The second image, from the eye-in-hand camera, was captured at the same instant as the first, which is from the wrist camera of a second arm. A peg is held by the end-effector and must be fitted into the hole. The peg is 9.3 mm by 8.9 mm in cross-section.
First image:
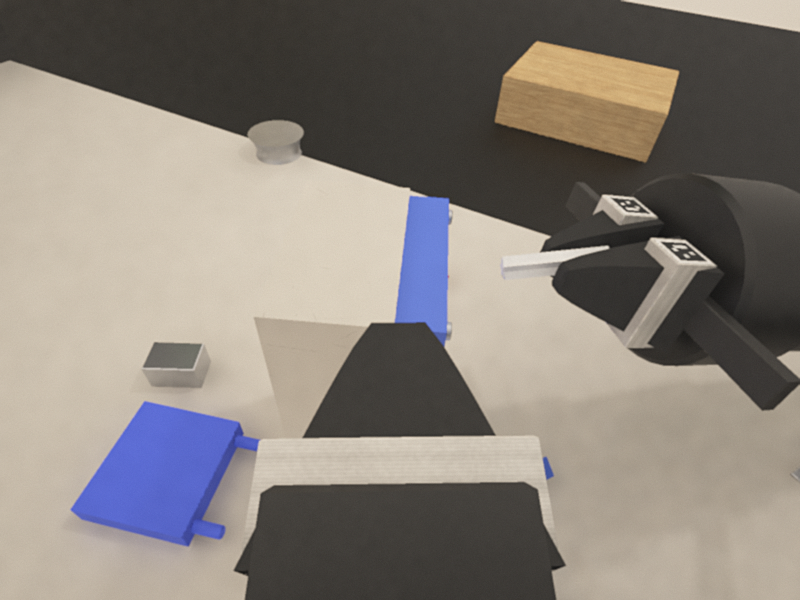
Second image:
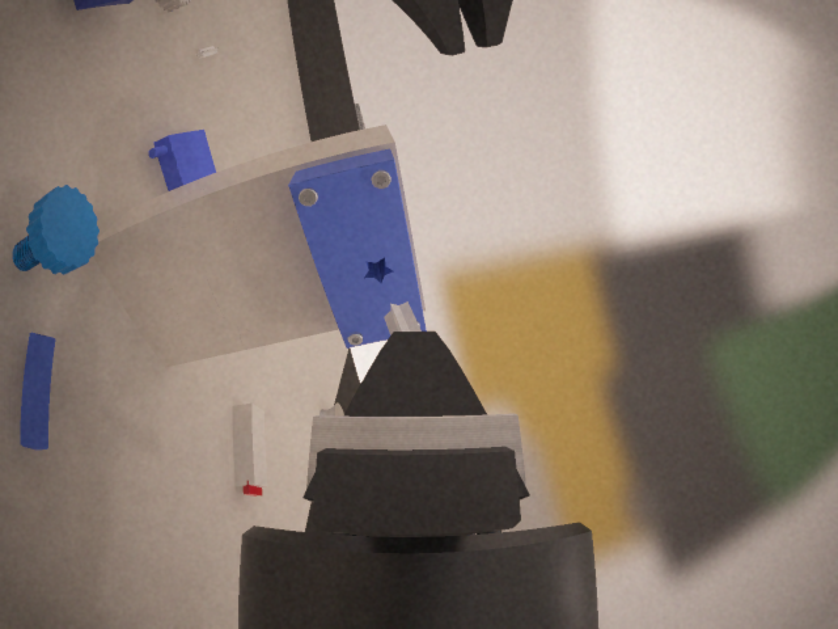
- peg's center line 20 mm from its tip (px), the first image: (553, 264)
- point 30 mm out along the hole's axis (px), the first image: (520, 284)
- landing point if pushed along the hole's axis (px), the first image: (445, 264)
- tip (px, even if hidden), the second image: (397, 310)
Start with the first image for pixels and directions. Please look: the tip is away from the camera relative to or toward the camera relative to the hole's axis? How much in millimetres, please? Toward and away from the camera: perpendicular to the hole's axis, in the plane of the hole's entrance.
toward, 0.6 mm
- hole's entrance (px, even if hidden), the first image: (444, 278)
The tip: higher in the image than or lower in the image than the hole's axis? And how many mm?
higher, 5.5 mm
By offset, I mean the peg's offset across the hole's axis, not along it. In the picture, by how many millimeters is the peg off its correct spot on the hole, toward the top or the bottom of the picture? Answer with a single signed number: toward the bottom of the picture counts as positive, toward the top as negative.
-5.5 mm
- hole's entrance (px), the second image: (377, 270)
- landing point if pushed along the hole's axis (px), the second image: (391, 275)
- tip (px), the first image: (501, 269)
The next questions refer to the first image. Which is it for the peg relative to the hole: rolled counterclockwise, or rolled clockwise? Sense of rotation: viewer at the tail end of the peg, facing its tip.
clockwise
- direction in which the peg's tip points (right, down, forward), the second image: [-0.31, -0.65, 0.69]
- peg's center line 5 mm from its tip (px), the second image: (401, 321)
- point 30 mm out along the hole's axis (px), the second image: (384, 321)
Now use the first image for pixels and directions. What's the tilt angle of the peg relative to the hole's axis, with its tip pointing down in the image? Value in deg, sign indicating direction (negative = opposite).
11
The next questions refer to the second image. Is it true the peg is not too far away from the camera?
No
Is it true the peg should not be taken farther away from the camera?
Yes
